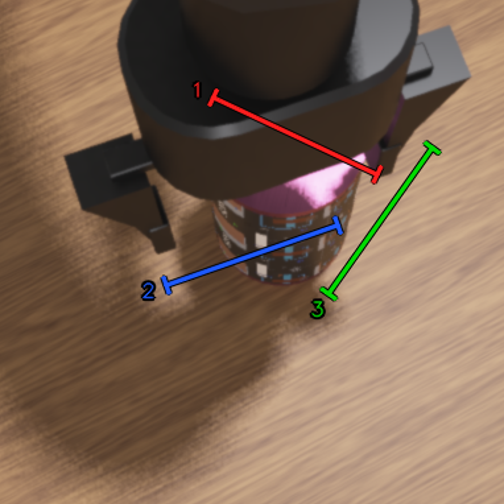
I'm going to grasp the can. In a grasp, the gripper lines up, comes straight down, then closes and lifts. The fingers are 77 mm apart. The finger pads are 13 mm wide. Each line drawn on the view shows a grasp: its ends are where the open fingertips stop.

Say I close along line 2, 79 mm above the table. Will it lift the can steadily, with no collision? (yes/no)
no
